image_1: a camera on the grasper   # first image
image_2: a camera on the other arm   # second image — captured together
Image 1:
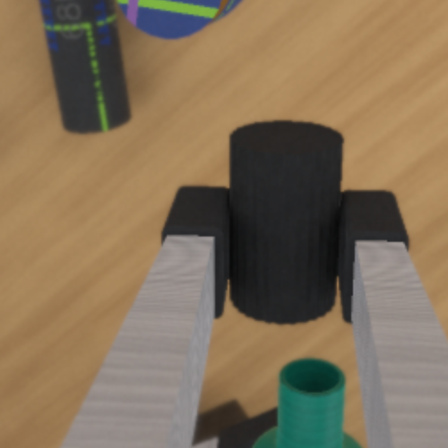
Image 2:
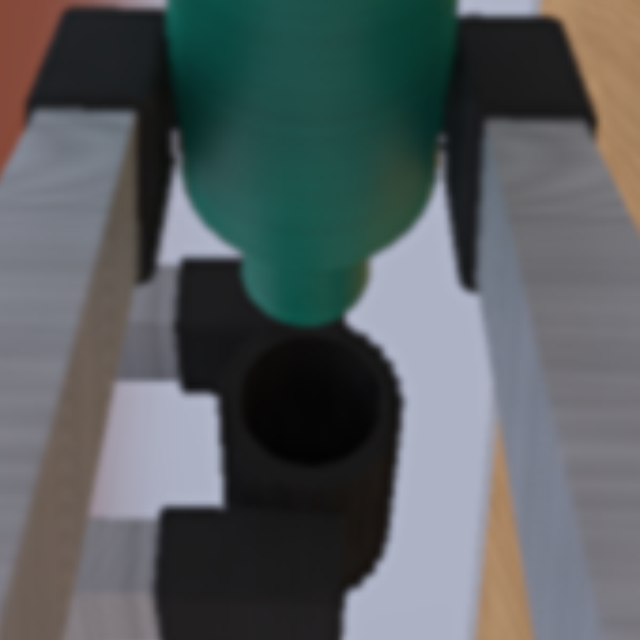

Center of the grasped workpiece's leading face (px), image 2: x=310, y=399
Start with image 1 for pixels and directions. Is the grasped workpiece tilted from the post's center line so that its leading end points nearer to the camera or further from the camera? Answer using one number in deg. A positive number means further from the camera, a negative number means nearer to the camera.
0
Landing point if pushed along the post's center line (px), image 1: x=281, y=372
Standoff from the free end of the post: 13 mm
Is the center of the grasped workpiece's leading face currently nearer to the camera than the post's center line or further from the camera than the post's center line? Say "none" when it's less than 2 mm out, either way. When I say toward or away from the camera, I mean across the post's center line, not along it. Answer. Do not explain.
none
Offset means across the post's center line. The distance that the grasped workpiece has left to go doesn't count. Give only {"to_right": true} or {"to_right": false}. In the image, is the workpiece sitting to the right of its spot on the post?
{"to_right": false}
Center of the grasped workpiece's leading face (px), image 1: x=282, y=297
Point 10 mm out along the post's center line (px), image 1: x=314, y=319
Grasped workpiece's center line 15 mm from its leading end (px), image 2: x=308, y=474
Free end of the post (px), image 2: x=306, y=269
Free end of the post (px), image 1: x=312, y=375
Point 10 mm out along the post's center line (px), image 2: x=305, y=329
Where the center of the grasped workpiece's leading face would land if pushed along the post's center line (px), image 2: x=312, y=322
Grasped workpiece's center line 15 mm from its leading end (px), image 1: x=284, y=206
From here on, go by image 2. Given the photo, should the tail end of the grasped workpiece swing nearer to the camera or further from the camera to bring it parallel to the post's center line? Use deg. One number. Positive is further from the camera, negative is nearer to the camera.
0
